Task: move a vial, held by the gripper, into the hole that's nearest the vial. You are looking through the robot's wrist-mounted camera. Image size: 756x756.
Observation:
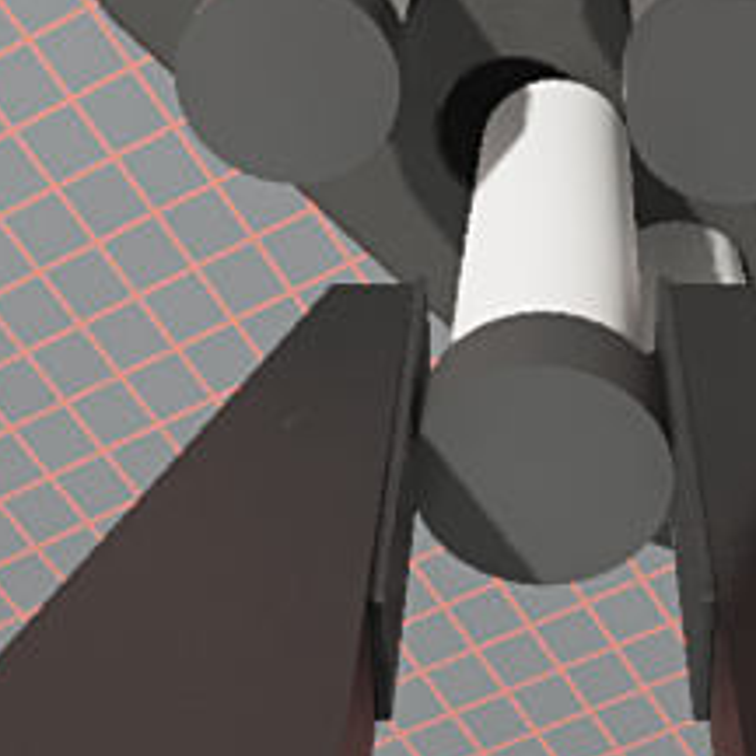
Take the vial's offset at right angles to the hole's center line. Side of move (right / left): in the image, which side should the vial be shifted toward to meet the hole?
Left
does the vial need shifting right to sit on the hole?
no
